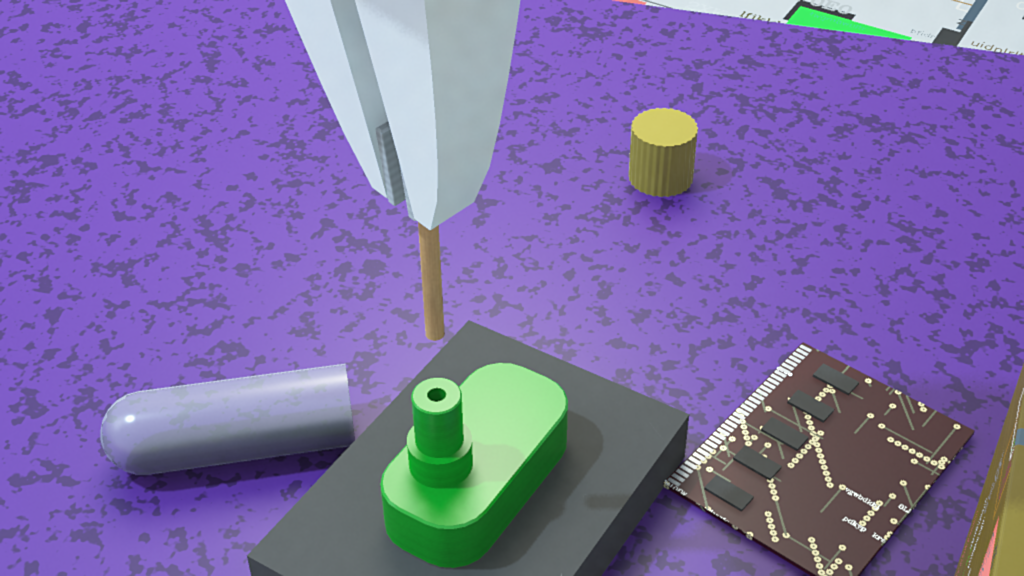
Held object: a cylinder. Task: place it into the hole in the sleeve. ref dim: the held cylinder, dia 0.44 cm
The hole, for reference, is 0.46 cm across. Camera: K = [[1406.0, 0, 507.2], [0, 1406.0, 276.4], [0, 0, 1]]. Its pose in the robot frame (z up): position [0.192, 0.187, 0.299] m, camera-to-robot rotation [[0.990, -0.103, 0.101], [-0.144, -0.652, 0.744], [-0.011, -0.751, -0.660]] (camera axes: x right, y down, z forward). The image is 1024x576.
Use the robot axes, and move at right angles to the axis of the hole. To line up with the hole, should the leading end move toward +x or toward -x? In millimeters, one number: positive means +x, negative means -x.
-1
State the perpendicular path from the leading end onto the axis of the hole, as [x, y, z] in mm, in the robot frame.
[-0.5, -0.2, 0.0]
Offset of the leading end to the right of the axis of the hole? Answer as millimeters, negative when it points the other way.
1
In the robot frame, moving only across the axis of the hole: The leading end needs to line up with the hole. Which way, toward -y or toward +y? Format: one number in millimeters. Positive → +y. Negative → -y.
0
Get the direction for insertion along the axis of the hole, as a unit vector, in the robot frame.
[0.00, 0.00, -1.00]
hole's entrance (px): [436, 394]
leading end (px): [435, 334]
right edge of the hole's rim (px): [446, 394]
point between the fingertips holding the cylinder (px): [423, 199]
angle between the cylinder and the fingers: 5.3 degrees
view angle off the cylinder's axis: 46.5 degrees
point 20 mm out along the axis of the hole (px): [432, 333]
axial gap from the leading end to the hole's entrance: 20 mm
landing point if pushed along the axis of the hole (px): [438, 393]
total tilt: 0.0 degrees
